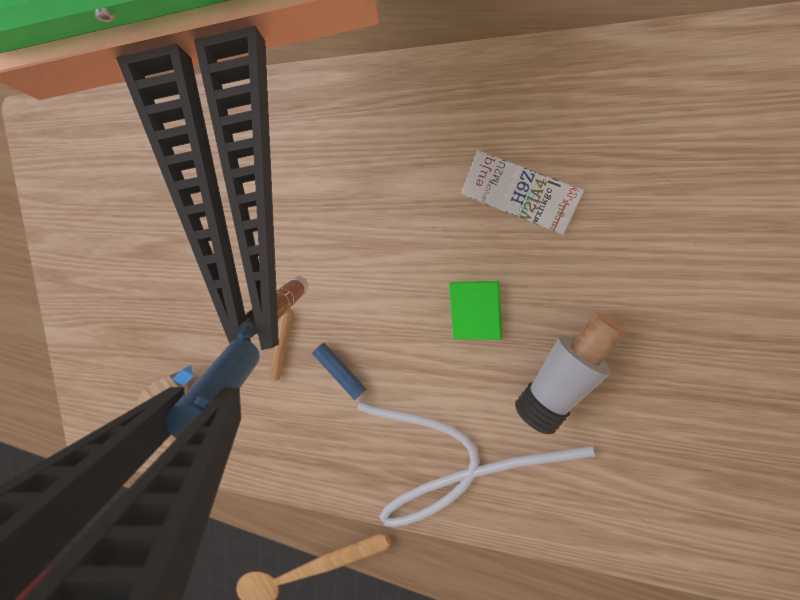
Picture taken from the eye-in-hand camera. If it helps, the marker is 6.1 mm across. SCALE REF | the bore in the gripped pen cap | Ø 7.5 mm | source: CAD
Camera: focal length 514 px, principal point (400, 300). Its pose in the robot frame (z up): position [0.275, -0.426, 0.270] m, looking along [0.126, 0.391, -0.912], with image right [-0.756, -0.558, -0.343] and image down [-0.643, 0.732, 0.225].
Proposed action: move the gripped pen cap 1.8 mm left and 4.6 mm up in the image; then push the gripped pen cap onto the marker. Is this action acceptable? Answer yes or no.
No. Tilt the gripped pen cap's back end 2.5° right and 7.5° up in the image, pivoting on its leading end. Then make that move, and push it straight on.
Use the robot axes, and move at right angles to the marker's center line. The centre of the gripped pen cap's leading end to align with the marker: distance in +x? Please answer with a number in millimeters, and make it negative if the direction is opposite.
4.2
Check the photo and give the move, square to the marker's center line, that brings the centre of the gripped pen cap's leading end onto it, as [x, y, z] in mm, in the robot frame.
[4.2, -2.6, 0.4]
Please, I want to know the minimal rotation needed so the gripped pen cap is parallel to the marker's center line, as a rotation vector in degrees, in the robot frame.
[7, 2, 2]
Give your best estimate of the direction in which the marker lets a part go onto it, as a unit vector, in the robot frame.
[0.25, 0.24, -0.94]
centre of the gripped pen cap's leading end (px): (243, 354)
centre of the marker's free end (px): (240, 336)
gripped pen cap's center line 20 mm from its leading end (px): (218, 385)
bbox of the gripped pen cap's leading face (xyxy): [226, 338, 259, 369]
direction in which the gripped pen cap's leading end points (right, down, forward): [0.05, -0.32, 0.94]
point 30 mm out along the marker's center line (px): (203, 367)
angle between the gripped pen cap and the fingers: 7.9°
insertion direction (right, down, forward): [0.01, -0.20, 0.98]
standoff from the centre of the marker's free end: 3.9 mm
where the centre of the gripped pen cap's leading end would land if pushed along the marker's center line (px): (247, 350)
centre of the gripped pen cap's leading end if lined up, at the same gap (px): (236, 339)
